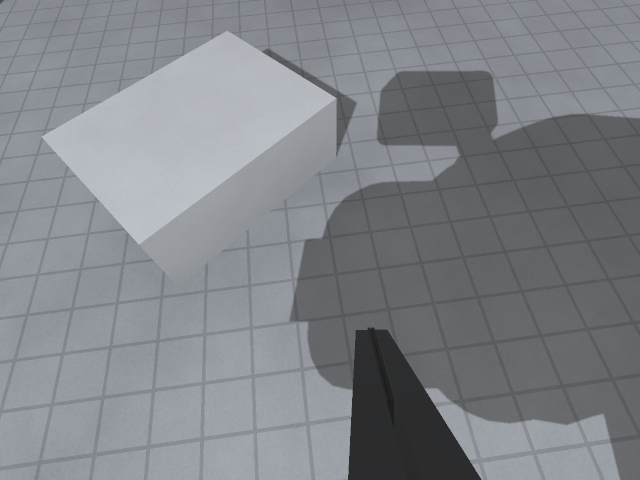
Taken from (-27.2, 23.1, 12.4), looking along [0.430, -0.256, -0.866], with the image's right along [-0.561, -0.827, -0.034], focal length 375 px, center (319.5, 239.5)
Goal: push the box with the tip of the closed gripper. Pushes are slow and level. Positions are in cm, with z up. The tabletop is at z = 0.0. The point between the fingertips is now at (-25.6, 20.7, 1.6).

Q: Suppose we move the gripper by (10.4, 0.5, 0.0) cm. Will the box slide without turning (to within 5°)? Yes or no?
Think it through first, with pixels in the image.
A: The push goes from (370, 349) to (200, 139).
In the image, it goes mostly up.
The center of mass is at (204, 148).
The push's line passes through the center of mass.
Pushing up, through the center of mass, slides it with almost no turn.
Answer: Yes

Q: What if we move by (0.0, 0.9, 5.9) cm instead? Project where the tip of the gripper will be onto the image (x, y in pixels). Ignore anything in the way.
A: (356, 283)

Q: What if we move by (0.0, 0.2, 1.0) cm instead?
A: (366, 345)

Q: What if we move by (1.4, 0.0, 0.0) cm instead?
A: (340, 310)
